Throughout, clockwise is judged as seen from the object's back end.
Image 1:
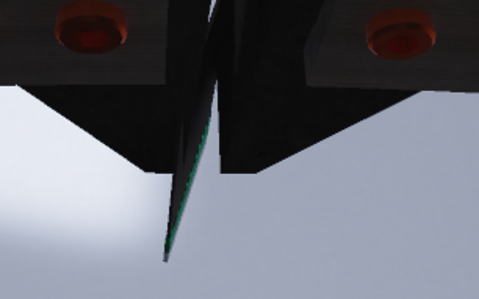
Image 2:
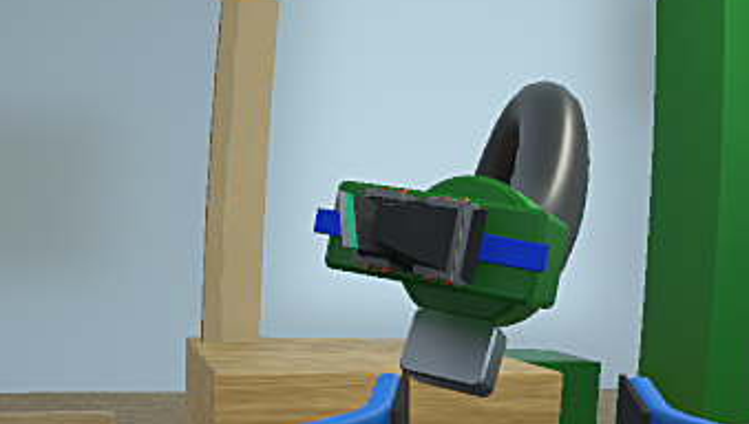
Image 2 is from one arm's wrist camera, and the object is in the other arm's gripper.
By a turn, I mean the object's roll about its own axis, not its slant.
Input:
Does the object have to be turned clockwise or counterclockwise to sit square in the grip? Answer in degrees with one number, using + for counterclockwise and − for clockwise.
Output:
18
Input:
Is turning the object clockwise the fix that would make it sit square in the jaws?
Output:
No
